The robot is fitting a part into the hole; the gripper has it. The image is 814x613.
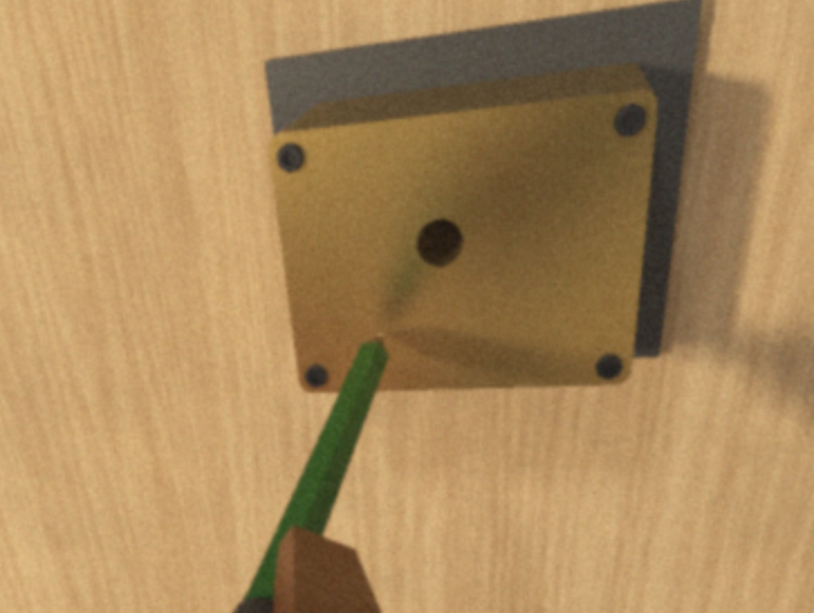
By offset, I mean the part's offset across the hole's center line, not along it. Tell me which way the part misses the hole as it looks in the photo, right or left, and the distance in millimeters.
Left, 4.8 millimeters
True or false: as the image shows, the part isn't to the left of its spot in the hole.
False
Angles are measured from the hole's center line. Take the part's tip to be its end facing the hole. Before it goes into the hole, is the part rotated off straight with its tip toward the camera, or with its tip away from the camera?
It's rotated with its tip away from the camera.
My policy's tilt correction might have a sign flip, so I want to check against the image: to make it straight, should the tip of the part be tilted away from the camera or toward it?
The tip should be tilted toward the camera.
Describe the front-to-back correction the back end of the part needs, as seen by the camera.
Leaning away from the camera
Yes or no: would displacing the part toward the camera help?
Yes
